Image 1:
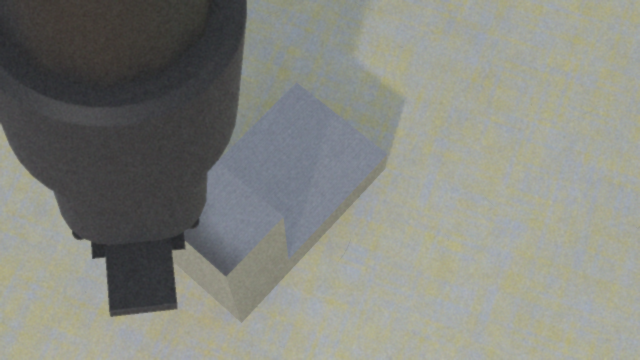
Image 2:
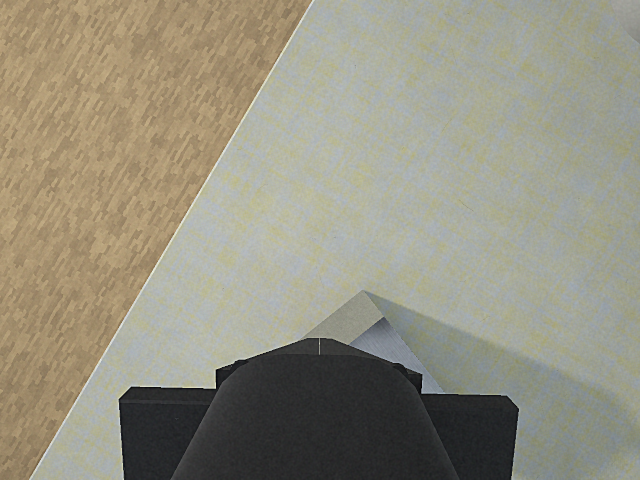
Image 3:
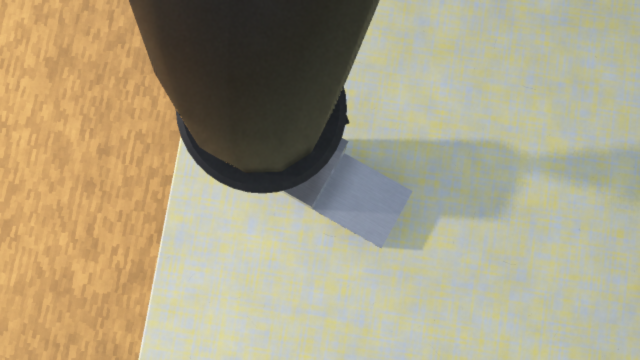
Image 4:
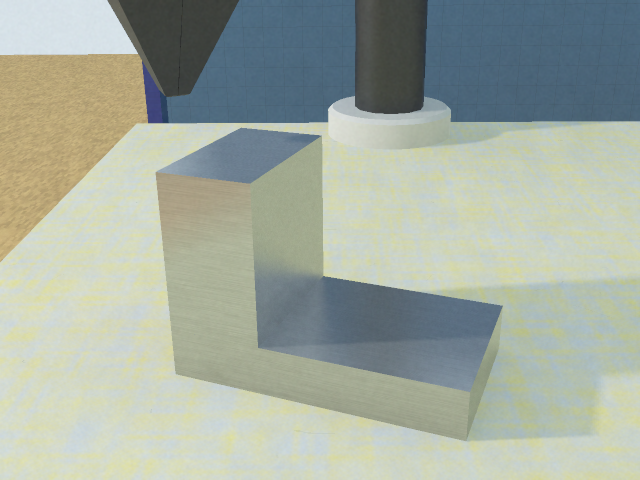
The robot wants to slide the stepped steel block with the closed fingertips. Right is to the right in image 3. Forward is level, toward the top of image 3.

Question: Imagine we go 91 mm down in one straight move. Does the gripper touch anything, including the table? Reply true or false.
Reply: true
